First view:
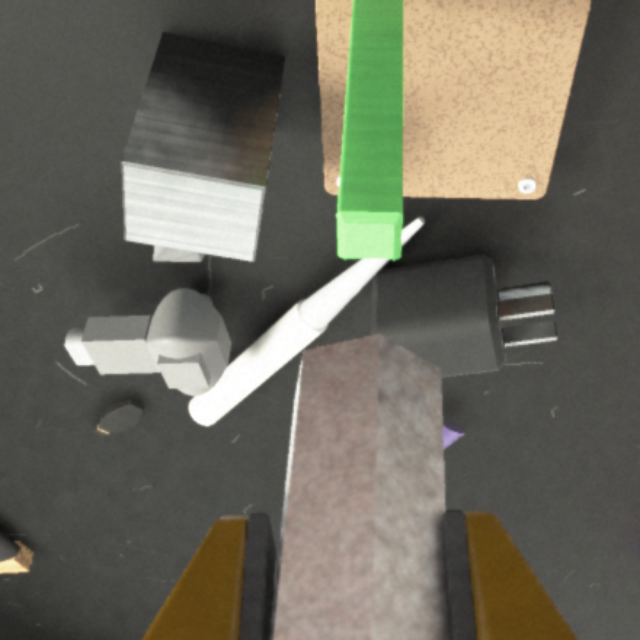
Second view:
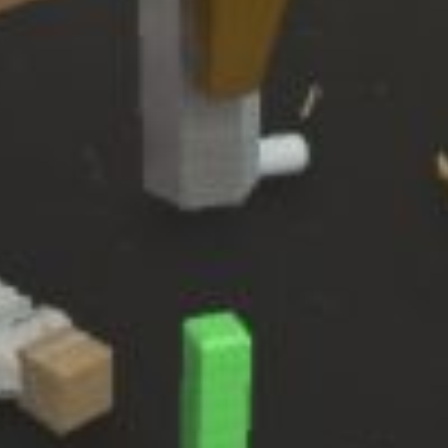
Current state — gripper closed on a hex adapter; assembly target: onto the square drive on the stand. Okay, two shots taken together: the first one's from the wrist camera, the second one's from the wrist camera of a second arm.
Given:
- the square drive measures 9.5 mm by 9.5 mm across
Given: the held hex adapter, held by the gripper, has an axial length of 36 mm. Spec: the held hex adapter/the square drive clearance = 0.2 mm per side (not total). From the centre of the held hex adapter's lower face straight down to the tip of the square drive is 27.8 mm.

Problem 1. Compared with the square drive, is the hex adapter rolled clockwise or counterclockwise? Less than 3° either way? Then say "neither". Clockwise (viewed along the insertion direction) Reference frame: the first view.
Clockwise

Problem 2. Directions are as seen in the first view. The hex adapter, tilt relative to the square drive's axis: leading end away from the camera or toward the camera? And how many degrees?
Away, 2°

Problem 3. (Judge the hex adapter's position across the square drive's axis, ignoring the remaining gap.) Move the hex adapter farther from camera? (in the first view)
Yes

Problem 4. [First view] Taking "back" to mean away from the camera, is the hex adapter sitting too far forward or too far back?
too far forward

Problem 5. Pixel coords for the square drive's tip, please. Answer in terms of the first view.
(369, 241)

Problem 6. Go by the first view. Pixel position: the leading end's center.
(366, 381)

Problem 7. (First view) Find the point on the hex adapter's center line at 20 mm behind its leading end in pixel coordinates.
(360, 529)

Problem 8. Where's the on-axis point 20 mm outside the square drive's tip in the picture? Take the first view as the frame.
(365, 349)

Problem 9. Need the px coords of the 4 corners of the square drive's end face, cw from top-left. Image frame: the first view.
(342, 221), (397, 222), (395, 261), (343, 259)

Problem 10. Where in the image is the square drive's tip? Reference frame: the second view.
(217, 325)

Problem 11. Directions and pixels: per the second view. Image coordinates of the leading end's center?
(202, 183)

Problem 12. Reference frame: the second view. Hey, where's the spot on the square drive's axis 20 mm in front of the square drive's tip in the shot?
(221, 223)

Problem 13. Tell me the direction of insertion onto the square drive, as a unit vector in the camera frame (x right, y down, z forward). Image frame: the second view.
[-0.02, 0.90, 0.43]

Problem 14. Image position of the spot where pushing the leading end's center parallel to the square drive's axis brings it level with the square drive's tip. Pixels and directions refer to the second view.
(197, 328)

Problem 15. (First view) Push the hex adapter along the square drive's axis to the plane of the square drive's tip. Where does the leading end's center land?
(371, 223)

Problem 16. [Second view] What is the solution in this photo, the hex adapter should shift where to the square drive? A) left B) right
B
